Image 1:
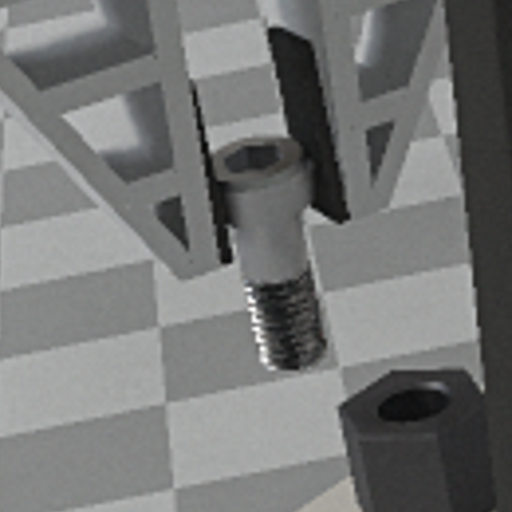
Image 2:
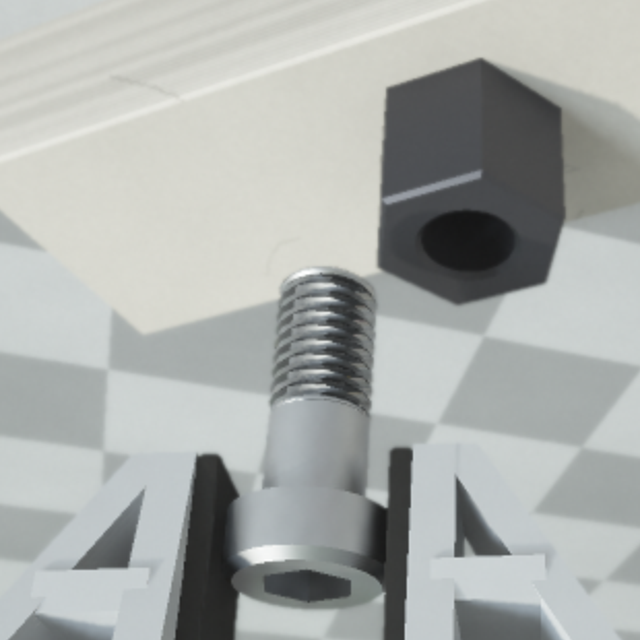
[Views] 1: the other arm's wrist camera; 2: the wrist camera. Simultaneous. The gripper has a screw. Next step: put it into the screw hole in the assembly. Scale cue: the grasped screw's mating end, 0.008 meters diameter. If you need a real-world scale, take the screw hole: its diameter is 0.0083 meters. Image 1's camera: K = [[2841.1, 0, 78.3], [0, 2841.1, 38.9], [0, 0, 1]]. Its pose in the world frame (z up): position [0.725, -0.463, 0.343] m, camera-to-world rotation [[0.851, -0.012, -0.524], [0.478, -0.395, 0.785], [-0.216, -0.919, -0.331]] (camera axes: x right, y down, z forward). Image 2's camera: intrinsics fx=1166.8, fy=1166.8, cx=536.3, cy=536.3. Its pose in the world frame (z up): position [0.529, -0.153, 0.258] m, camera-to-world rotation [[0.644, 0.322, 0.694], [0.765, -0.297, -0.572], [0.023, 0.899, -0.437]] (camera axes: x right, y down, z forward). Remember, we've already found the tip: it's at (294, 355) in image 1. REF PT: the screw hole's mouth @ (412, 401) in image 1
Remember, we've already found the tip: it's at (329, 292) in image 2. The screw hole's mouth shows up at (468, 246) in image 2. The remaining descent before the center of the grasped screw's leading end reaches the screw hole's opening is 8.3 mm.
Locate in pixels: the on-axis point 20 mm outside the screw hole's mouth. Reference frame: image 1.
(380, 243)

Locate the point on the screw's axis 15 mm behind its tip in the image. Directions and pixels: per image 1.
(270, 240)

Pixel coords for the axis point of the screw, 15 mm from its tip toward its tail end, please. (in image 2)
(316, 459)

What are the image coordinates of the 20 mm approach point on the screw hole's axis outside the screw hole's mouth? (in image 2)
(467, 443)

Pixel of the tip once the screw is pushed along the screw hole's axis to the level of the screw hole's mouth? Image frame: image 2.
(334, 212)

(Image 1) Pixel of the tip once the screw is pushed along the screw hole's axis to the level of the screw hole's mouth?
(308, 420)

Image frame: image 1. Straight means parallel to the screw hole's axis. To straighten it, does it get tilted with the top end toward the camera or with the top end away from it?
Top away

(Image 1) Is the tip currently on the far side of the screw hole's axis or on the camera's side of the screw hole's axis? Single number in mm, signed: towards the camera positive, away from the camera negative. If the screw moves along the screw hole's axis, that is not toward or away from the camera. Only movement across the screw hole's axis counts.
0
